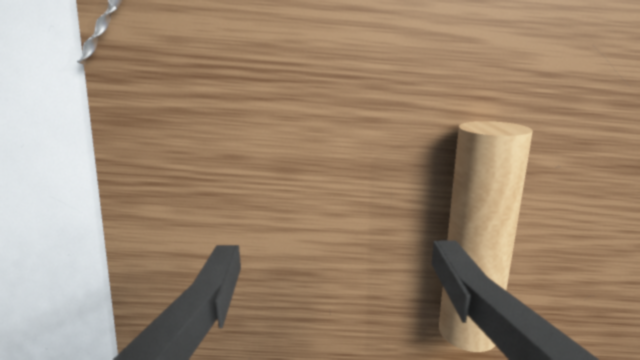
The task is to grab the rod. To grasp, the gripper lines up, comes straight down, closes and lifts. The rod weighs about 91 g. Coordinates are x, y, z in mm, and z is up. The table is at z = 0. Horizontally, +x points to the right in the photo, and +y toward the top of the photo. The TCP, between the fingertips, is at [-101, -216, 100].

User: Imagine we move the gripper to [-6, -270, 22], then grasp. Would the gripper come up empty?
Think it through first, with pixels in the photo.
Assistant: Open fingertips: [423, 267] and [542, 264]
Their height above the table: 22 mm
Way in: clear.
The fingers overlap it by 15 mm from their tips.
Width at the pads: 36 mm
Once gripped, the pads press on it about 15° from head-on.
Weight: about 91 g
Center of mass: [479, 239], 17 mm horizontally from the middle of where it's gripped
The pads can hold that.
Answer: No.

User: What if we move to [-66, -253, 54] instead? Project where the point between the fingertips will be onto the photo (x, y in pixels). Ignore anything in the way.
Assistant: [397, 270]

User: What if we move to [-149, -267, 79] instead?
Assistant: [232, 326]
